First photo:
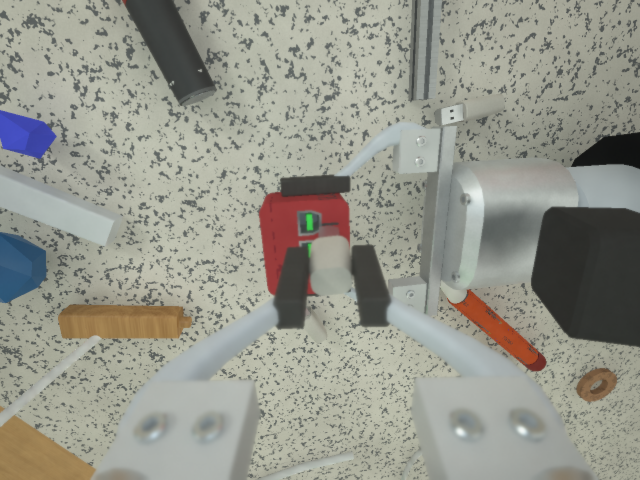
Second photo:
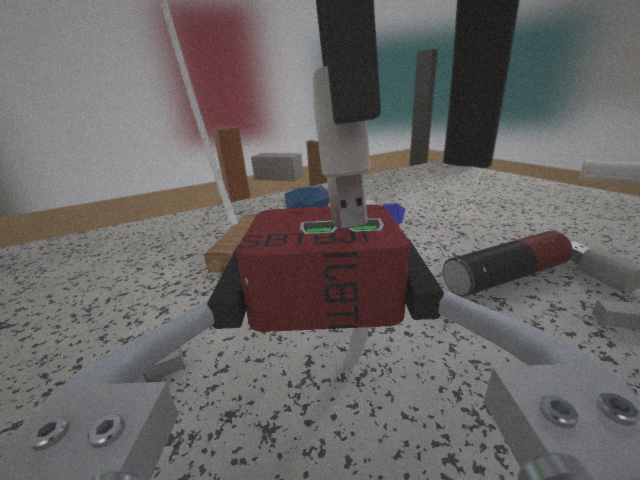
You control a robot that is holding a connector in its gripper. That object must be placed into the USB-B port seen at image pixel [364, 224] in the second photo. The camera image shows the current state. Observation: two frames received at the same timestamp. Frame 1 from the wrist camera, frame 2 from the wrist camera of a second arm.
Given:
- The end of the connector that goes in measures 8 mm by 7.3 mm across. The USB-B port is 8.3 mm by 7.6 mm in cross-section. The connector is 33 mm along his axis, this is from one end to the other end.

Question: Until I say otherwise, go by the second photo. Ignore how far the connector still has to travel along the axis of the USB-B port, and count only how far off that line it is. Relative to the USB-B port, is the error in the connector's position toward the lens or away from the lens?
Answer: Toward the lens

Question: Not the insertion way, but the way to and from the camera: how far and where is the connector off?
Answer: 8 mm too close to the camera

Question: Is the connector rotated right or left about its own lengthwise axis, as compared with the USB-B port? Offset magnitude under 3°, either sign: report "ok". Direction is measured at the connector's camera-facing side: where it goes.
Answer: Right

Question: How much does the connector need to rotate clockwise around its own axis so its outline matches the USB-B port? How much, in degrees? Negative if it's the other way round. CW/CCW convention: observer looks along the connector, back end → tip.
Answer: 5

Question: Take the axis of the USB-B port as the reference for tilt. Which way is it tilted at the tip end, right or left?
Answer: right

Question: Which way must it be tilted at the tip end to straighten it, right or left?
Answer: left

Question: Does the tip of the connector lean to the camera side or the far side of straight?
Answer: It leans to the camera side, by 5°.

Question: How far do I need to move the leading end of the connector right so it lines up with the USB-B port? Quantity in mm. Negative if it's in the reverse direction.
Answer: 3

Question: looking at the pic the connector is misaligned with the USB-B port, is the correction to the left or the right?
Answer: to the right
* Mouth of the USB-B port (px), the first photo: [309, 222]
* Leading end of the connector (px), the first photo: [329, 235]
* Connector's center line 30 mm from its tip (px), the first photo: [331, 276]
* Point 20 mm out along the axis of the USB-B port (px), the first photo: [313, 240]
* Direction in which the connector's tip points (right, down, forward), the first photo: [0.02, -0.42, 0.91]
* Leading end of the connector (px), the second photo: [350, 224]
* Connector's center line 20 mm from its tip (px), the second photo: [341, 136]
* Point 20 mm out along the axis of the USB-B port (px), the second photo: [365, 146]
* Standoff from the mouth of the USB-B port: 3 mm
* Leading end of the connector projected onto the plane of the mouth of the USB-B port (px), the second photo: [350, 235]
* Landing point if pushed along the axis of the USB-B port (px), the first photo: [328, 232]

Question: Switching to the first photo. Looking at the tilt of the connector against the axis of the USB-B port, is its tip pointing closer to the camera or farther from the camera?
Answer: Closer
